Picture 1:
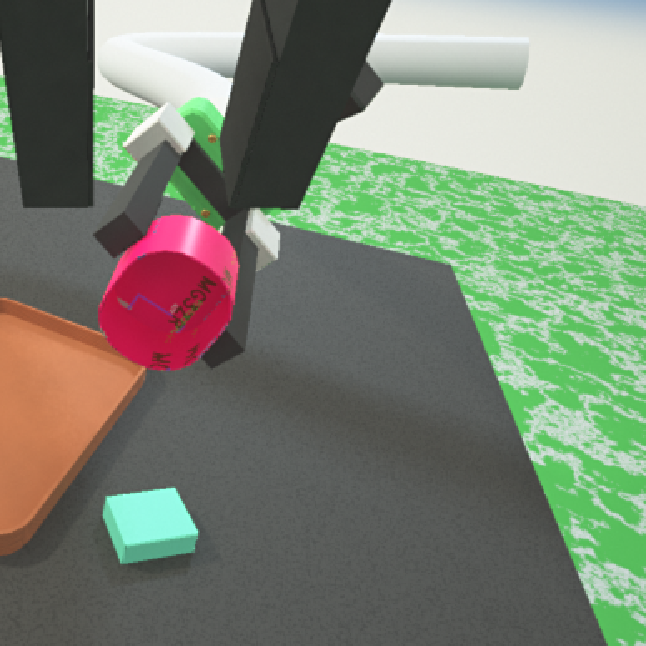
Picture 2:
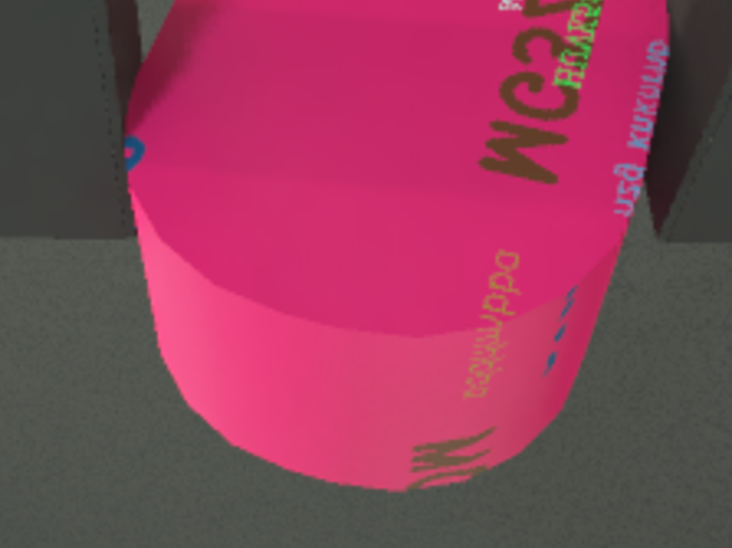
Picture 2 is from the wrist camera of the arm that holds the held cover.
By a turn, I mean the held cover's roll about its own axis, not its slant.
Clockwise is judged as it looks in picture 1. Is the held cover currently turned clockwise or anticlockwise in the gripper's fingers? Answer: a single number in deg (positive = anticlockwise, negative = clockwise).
+18

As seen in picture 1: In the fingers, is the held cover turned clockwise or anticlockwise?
anticlockwise

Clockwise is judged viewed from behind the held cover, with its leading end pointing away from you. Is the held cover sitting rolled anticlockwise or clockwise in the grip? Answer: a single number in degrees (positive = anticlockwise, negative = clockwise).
-18

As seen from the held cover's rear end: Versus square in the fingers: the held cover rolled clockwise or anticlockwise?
clockwise
